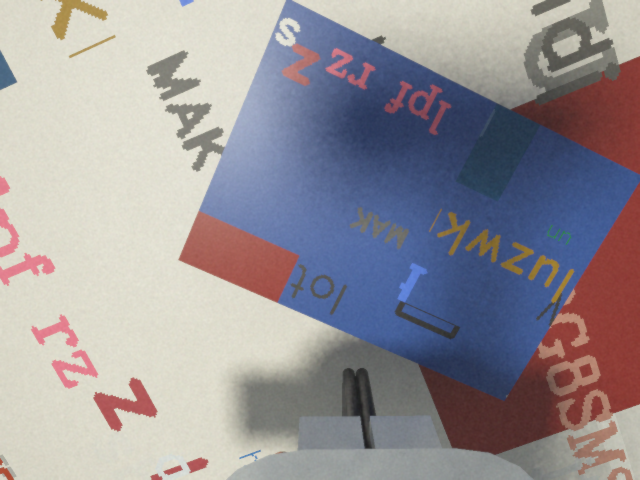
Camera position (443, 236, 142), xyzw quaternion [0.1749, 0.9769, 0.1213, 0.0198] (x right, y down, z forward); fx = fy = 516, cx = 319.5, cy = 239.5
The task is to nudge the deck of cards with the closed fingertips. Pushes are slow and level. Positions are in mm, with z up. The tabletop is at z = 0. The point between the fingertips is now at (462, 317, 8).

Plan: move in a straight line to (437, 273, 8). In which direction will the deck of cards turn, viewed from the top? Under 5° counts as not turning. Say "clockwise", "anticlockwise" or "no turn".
no turn
